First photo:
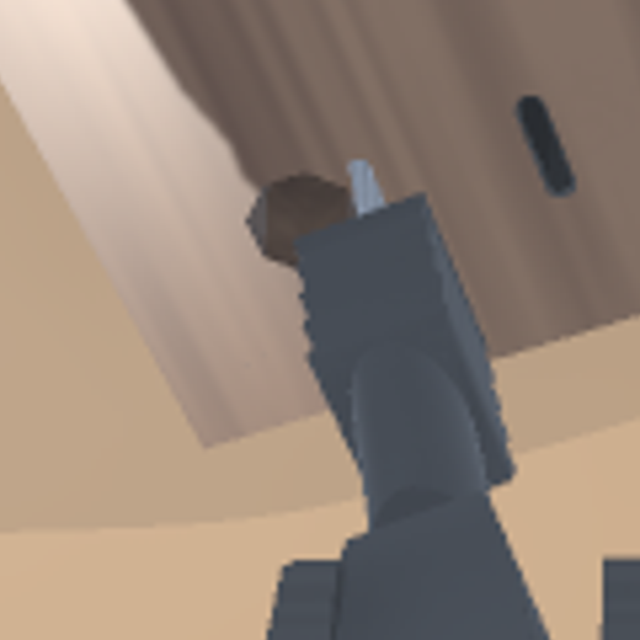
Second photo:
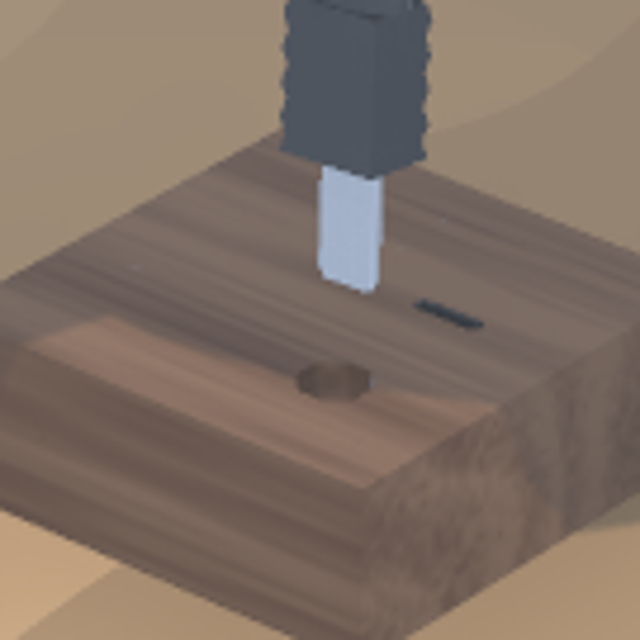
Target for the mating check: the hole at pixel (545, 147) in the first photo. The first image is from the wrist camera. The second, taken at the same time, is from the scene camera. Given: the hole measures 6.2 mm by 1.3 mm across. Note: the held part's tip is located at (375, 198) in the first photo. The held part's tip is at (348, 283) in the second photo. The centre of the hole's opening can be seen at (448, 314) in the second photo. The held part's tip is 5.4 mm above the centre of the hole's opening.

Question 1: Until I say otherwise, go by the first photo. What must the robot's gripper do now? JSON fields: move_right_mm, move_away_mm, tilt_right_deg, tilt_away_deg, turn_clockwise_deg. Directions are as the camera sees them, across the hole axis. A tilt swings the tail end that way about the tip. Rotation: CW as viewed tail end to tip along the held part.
{"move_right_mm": 9.4, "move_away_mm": 0.3, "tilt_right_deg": -5, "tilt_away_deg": 5, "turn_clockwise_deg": -1}
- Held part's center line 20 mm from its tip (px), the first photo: (408, 385)
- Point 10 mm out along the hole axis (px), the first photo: (553, 245)
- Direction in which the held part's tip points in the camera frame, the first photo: [-0.17, -0.58, 0.80]
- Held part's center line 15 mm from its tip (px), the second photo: (354, 107)
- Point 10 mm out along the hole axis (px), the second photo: (450, 205)
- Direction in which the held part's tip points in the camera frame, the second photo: [-0.06, 0.94, 0.34]
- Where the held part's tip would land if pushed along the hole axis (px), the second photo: (347, 342)
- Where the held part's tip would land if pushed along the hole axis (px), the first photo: (375, 146)
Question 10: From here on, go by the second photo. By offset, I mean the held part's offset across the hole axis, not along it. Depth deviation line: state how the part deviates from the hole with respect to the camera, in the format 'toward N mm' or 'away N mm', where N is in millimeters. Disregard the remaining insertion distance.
toward 5 mm
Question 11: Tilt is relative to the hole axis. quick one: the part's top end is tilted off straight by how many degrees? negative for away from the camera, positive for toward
-7°
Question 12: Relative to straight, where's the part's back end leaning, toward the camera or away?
It's leaning away from the camera.
